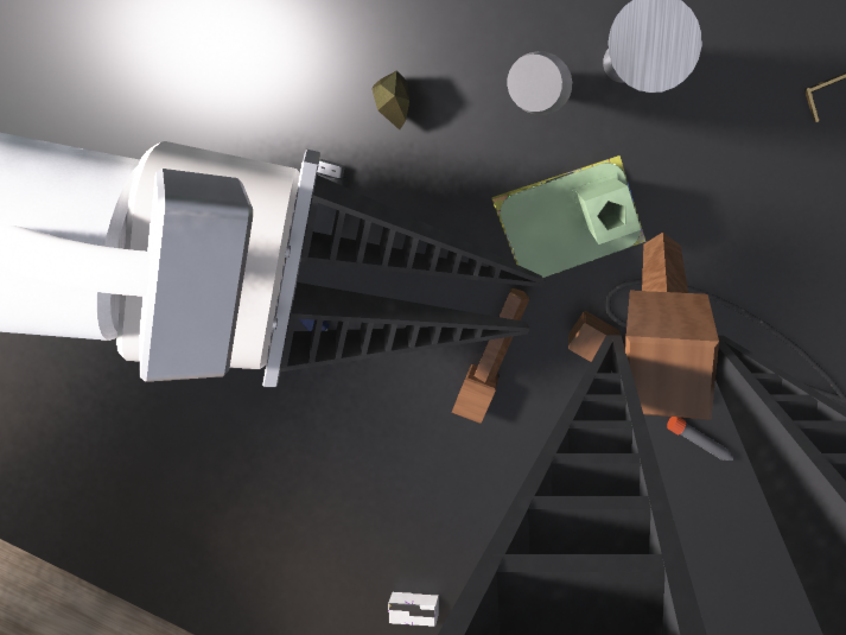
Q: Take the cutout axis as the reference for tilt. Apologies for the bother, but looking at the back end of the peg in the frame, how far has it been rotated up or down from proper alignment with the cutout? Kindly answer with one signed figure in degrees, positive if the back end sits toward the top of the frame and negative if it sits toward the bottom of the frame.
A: -5°
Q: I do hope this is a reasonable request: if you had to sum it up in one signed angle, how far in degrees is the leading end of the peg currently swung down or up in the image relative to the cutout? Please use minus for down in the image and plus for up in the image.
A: +5°
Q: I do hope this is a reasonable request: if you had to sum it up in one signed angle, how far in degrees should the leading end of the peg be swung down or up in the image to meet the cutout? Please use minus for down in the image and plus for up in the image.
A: -5°
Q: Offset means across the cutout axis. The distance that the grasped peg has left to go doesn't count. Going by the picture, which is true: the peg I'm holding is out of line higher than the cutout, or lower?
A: higher
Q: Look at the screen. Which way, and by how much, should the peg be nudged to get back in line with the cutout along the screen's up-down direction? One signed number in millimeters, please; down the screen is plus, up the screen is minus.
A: +3.1 mm
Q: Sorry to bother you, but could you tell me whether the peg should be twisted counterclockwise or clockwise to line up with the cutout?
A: Counterclockwise
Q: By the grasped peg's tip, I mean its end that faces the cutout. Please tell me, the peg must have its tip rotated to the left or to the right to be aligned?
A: To the left.
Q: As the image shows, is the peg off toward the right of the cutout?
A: Yes
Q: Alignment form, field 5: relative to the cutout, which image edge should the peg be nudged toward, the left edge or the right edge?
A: Left edge
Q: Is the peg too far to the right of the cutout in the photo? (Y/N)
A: Y
